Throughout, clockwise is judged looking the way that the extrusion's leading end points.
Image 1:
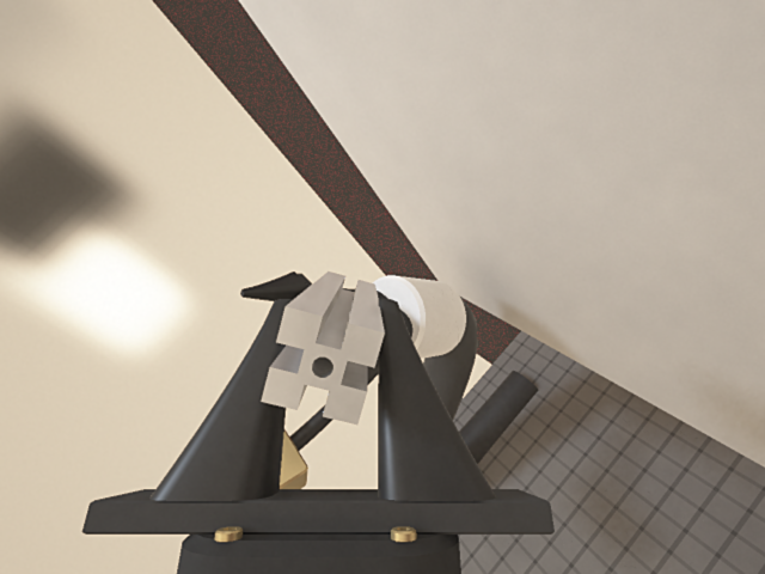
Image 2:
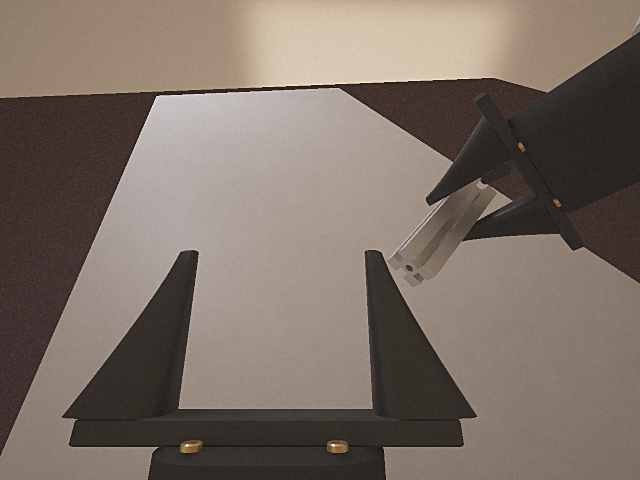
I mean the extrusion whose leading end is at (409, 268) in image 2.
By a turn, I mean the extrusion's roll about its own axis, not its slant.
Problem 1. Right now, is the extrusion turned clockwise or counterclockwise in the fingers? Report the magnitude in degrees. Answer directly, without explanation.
16° clockwise
